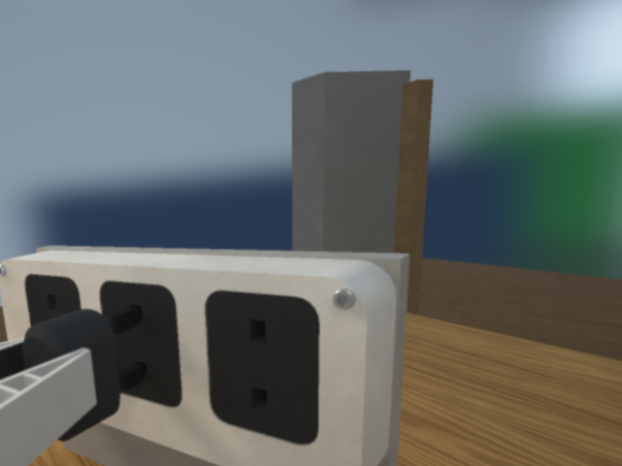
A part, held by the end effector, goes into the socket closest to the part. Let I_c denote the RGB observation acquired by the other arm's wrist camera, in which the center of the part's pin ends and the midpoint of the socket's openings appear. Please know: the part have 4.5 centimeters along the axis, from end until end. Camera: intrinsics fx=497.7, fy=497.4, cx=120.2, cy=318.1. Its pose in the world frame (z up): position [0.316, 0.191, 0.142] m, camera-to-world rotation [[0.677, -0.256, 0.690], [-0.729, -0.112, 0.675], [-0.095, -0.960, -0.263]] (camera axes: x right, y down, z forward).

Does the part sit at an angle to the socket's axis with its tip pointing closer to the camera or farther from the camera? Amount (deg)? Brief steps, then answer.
If it were straight, the part would be seen about 46° from end-on
It's seen about 46° from end-on
Its back end leans 46 - 46 = 0°
Answer: 0 degrees
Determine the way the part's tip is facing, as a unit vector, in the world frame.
[1.00, 0.00, 0.00]
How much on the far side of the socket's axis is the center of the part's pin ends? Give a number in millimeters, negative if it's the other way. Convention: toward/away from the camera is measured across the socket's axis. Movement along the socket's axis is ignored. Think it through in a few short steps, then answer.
Tip at (137, 344), socket at (138, 343)
Gap along the axis ≈ 1.0 mm
Pushed straight in, it lands at (139, 343)
Its miss has a component of 0.1 px closer to the camera
Scale that way ≈ 1.89 px/mm
Offset = 0.1 / 1.89 = 0.1 mm
Answer: -0.1
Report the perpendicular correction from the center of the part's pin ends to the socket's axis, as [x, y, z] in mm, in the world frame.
[0.0, 0.1, 0.1]
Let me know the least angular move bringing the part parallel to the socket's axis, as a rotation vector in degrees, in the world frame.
[0, 0, 0]
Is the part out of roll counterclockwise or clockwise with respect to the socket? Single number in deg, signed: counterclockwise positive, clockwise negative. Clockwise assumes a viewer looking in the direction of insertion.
0
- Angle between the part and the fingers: 0 degrees
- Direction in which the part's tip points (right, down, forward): [0.68, -0.26, 0.69]
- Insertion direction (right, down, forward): [0.68, -0.26, 0.69]
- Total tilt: 0 degrees
